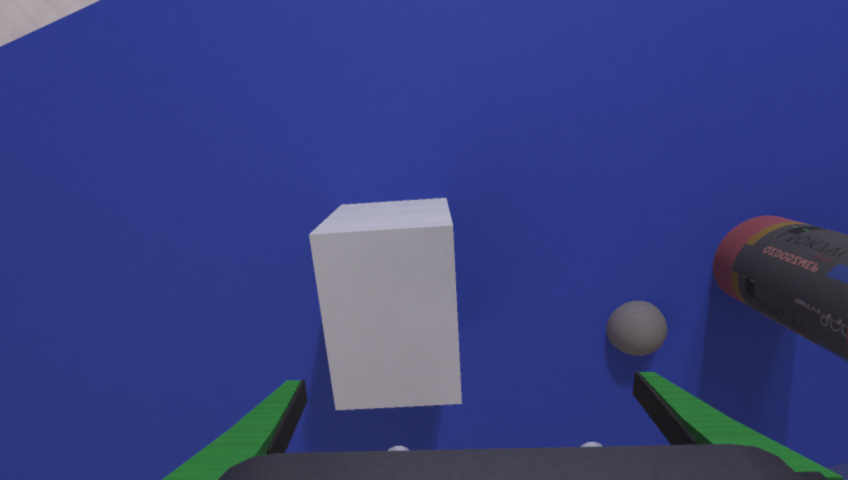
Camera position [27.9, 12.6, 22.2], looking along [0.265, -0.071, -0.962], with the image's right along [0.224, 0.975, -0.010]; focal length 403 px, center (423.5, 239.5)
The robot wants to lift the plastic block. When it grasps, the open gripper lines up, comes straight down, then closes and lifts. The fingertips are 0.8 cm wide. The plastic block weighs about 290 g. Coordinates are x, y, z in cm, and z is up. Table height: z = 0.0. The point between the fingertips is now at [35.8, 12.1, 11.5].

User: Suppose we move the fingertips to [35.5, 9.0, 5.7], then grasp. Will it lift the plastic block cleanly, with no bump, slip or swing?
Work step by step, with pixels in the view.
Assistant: Open fingertips: [275, 317] and [499, 311]
Their height above the table: 5.7 cm
Way in: clear.
The fingers overlap it by 0.6 cm from their tips.
Width at the pads: 5.9 cm
Once gripped, the pads press on it head-on.
Weight: about 290 g
Center of mass: [395, 294], 0.2 cm horizontally from the middle of where it's gripped
The pads can hold that.
Answer: Yes.

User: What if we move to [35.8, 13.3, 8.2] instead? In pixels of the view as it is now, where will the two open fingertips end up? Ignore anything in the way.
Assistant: [360, 330] and [622, 324]

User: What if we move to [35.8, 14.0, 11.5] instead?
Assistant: [364, 378] and [695, 370]

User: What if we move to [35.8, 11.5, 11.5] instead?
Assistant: [288, 393] and [613, 385]

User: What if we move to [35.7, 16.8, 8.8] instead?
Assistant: [448, 317] and [726, 310]
